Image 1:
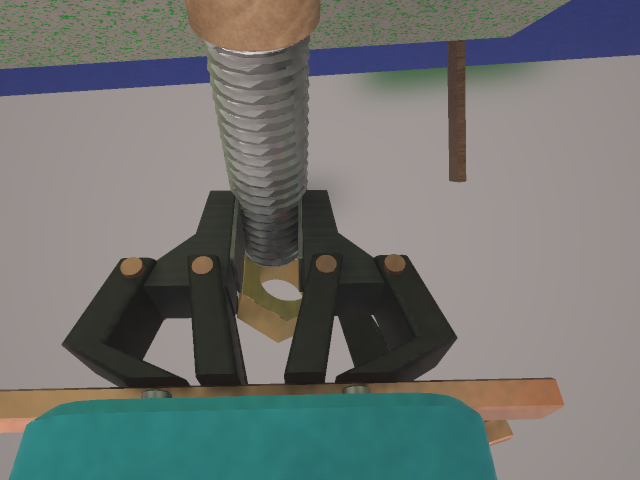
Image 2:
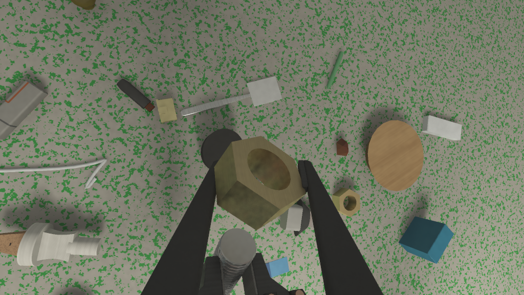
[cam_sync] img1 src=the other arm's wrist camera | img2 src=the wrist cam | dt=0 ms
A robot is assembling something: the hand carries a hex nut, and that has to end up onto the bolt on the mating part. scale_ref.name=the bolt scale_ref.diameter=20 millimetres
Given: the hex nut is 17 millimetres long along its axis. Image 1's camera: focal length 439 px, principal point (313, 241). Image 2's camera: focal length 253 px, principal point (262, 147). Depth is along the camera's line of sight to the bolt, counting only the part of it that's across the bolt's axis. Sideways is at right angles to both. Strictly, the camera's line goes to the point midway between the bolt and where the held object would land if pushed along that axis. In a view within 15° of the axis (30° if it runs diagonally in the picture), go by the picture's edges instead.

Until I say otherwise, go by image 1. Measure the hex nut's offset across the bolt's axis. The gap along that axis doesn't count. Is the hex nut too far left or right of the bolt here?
right

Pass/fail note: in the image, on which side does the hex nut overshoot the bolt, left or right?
Right

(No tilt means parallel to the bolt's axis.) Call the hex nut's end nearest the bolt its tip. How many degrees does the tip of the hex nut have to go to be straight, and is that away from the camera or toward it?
2°, toward the camera

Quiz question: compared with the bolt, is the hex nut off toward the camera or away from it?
Away from it

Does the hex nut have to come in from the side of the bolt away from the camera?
Yes

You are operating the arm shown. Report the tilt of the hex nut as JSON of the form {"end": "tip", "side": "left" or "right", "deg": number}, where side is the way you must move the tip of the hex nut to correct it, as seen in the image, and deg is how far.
{"end": "tip", "side": "left", "deg": 13}
